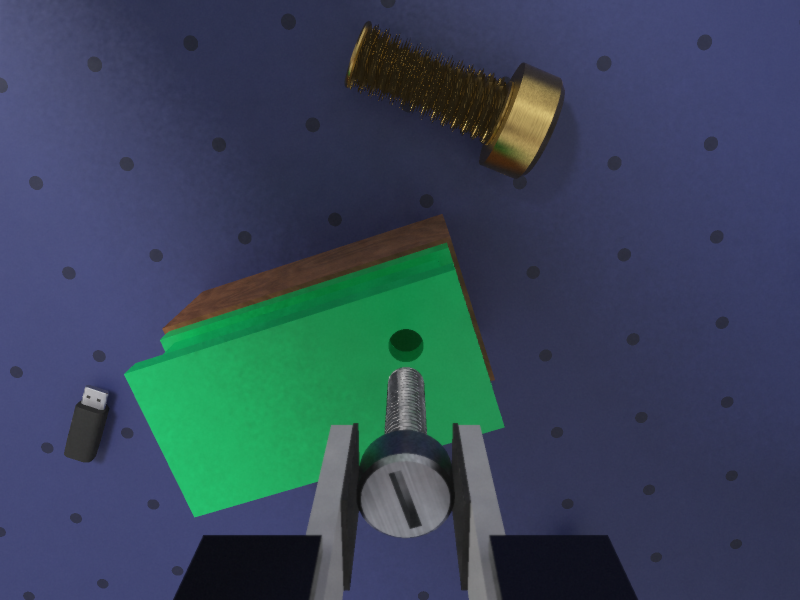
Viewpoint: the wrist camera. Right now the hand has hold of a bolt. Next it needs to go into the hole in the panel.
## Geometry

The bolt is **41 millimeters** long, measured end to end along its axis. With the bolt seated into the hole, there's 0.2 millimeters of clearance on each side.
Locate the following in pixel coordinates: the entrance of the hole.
(406, 345)

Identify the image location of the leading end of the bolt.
(406, 382)

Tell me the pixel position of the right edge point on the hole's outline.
(423, 345)

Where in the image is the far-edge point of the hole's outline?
(406, 362)

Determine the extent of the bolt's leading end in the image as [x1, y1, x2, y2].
[388, 366, 423, 399]

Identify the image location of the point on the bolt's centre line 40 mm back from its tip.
(405, 495)

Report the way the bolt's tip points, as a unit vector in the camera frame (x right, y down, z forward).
[0.00, -0.30, 0.95]

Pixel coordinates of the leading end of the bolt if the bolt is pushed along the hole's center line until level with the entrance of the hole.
(405, 354)

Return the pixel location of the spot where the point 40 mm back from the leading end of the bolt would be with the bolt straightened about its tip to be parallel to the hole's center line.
(406, 491)

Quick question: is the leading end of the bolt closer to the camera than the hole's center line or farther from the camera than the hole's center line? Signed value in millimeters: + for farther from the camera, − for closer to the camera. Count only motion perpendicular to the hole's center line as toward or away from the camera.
2

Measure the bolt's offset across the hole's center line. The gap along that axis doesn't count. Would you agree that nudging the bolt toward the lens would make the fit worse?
No

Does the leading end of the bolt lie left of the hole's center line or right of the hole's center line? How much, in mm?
0 mm

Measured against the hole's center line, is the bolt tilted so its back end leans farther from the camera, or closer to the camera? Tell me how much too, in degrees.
farther, 1 deg

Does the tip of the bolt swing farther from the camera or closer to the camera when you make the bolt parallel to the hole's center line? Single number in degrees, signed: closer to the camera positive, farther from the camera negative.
-1
